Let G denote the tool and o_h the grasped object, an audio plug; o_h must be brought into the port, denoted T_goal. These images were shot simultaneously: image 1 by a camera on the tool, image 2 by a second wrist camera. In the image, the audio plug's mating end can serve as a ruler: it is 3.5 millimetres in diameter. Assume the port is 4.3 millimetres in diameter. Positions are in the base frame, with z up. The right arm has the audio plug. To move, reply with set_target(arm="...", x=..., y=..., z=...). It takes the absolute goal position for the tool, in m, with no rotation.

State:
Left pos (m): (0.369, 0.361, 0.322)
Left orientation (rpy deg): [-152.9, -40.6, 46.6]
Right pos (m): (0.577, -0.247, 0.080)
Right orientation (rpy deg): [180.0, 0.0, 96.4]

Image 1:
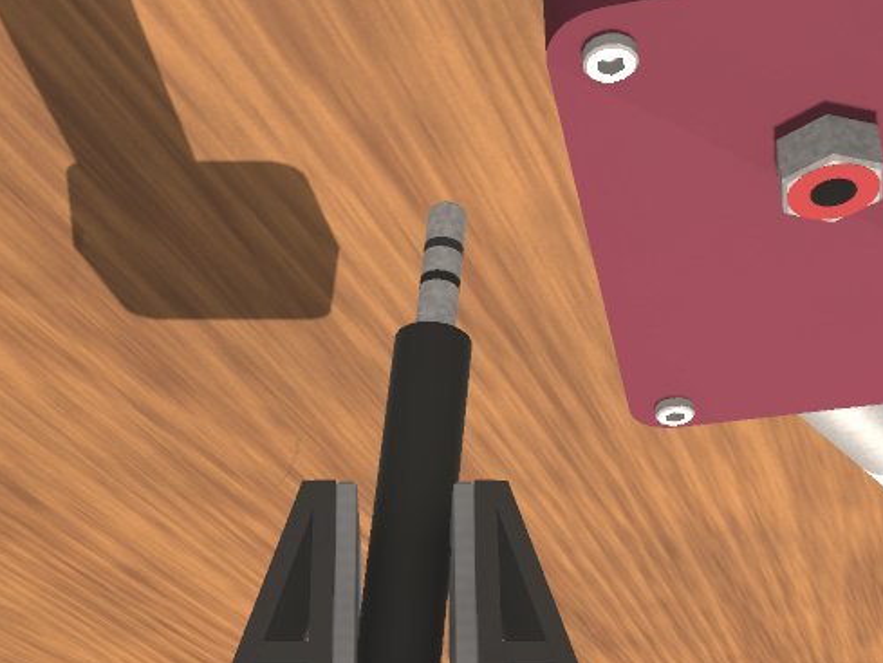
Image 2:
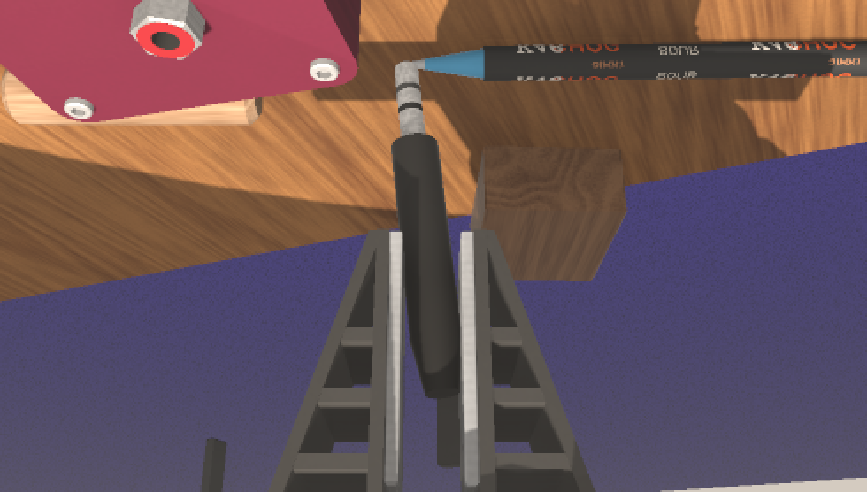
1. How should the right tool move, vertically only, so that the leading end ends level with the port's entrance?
set_target(arm="right", x=0.577, y=-0.247, z=0.077)
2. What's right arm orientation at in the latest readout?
[180.0, 0.0, 96.4]
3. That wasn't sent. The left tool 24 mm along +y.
set_target(arm="left", x=0.369, y=0.385, z=0.322)
